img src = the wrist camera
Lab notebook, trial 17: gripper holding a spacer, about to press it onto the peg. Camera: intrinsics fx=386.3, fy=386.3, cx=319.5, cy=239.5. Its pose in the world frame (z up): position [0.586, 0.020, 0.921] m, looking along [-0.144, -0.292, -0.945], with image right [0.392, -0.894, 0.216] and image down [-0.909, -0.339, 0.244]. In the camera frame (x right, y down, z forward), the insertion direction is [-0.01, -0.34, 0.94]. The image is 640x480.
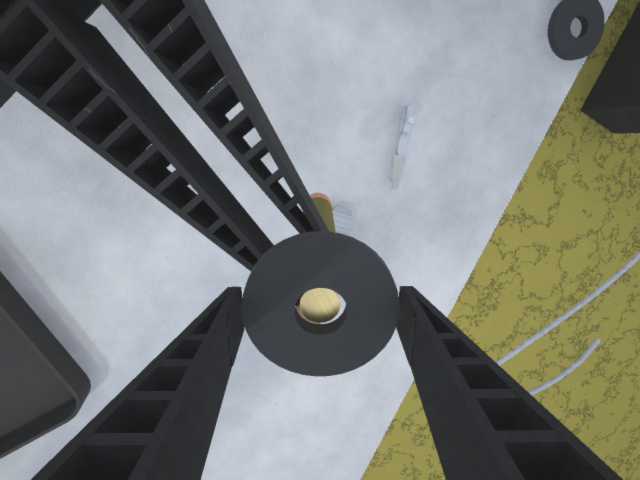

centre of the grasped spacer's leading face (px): (320, 302)
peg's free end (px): (320, 305)
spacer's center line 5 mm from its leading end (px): (320, 310)
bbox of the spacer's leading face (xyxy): [245, 231, 395, 364]
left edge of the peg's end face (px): (299, 305)
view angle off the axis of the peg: 30 degrees
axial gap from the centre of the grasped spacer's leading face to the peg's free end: 0.2 mm
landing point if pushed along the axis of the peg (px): (320, 301)
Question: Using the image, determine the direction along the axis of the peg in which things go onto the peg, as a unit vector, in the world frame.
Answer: [0.17, -0.15, -0.97]
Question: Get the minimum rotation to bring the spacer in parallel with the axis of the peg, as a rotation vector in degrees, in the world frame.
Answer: [0, 0, 0]
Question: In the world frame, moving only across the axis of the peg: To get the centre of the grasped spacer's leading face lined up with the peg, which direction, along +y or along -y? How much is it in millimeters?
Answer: 0.4 mm -y
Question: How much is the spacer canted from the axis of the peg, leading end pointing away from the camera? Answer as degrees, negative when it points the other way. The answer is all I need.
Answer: 0
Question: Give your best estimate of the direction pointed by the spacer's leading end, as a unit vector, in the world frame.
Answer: [0.17, -0.15, -0.97]
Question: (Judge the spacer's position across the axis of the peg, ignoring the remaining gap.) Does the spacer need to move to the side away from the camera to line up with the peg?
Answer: Yes
